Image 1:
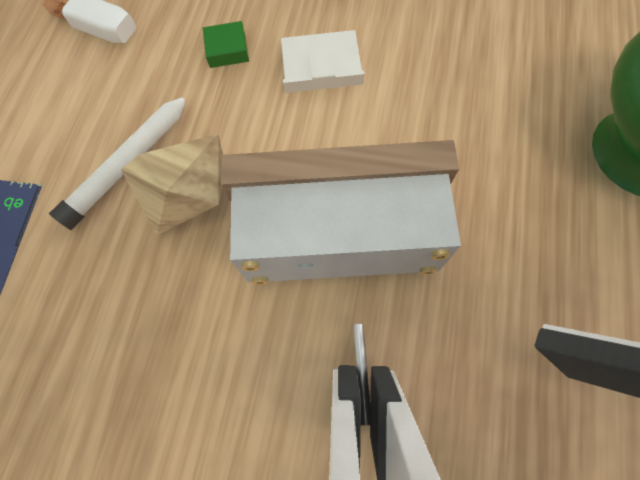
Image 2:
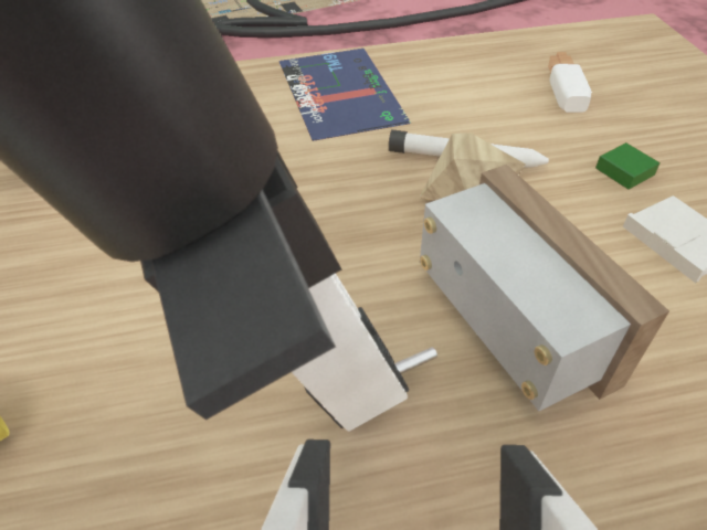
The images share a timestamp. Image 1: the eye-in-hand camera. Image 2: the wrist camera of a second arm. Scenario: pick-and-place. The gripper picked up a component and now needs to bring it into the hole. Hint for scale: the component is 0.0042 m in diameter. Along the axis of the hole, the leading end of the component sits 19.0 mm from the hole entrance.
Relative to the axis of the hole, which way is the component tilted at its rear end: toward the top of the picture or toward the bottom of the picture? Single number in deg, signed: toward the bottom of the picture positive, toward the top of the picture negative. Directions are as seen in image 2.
0.0
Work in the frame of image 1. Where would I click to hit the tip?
[357, 324]
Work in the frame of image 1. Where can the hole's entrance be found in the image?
[305, 265]
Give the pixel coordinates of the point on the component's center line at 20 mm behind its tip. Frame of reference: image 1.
[362, 382]
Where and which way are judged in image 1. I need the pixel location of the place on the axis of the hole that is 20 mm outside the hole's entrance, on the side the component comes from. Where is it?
[308, 323]
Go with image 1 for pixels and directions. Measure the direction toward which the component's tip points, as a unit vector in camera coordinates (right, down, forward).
[-0.05, -0.94, 0.34]
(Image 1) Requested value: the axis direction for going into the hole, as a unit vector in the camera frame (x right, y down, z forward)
[-0.05, -0.94, 0.34]
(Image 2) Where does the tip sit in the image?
[433, 352]
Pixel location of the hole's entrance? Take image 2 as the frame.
[458, 268]
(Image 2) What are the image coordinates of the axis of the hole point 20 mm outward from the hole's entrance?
[408, 288]
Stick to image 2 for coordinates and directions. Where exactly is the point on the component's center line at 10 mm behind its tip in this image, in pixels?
[408, 363]
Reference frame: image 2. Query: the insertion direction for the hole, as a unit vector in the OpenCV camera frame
[0.89, -0.33, 0.30]
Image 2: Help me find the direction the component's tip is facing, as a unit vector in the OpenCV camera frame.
[0.89, -0.33, 0.30]
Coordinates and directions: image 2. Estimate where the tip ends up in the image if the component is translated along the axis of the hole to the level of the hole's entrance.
[480, 332]
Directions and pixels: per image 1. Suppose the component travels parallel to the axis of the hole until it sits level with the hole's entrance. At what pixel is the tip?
[353, 274]
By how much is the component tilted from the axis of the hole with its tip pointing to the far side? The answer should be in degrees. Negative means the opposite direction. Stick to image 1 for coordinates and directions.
0.0
